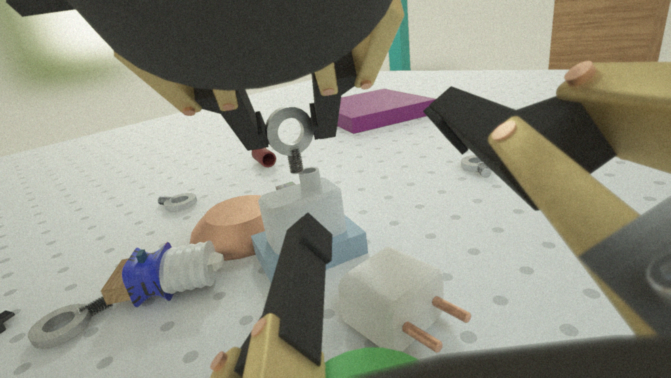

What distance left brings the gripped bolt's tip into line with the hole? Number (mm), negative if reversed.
-6
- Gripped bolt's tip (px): (297, 171)
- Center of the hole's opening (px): (308, 170)
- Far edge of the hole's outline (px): (307, 168)
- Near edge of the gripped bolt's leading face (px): (297, 174)
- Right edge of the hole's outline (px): (316, 169)
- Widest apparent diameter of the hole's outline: 15 px
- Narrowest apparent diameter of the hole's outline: 5 px
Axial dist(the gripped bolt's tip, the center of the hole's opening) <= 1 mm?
Yes
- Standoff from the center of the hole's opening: 1 mm
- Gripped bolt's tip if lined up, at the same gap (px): (308, 169)
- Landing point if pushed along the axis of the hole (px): (297, 172)
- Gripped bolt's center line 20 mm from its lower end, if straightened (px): (290, 136)
